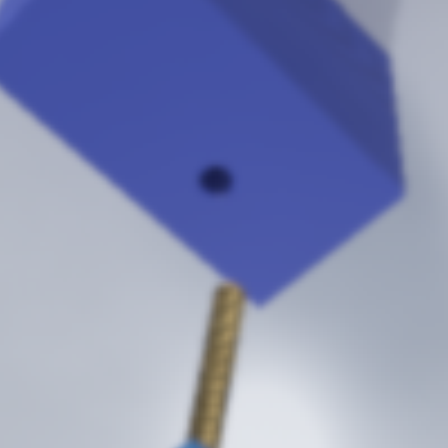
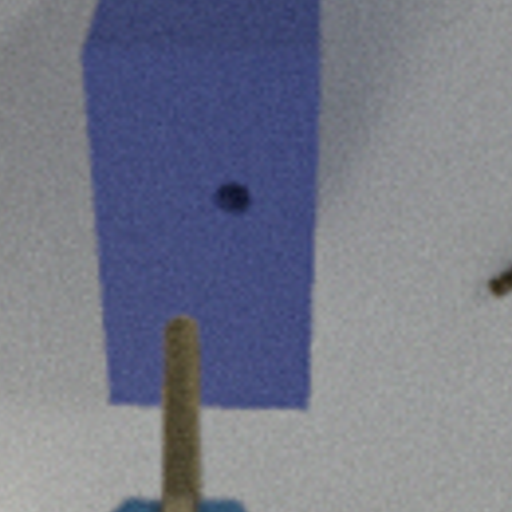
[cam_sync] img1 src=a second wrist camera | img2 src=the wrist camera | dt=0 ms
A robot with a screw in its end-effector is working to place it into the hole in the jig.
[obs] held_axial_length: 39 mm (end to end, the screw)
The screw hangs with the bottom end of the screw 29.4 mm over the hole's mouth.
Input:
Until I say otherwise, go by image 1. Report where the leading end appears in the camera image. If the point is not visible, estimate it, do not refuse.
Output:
[230, 294]
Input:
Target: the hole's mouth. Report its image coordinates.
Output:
[216, 182]
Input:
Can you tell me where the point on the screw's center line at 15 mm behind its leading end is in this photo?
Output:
[214, 380]
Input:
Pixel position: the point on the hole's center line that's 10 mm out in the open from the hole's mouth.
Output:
[211, 221]
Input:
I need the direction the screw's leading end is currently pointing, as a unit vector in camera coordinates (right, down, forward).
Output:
[0.06, -0.65, 0.75]
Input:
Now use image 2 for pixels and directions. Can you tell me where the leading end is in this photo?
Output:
[181, 329]
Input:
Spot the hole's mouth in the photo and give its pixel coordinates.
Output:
[232, 200]
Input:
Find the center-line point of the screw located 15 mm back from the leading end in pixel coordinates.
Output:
[181, 416]
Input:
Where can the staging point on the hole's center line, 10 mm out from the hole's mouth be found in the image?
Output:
[228, 242]
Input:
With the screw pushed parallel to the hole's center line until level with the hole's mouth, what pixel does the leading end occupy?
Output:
[200, 193]
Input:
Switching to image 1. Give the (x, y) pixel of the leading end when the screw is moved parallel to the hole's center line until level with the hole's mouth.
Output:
[241, 168]
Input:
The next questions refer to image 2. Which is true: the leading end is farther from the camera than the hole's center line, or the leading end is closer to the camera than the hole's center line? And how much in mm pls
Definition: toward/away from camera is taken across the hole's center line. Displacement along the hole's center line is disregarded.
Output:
0.4 mm closer
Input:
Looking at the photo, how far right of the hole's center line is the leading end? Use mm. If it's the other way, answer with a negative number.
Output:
-4.1
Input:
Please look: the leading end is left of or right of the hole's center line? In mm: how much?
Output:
4.1 mm left
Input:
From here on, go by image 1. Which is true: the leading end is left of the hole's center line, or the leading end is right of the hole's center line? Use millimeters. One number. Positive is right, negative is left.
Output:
3.3
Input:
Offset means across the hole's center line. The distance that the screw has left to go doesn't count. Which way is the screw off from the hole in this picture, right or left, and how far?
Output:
Right, 3.3 mm
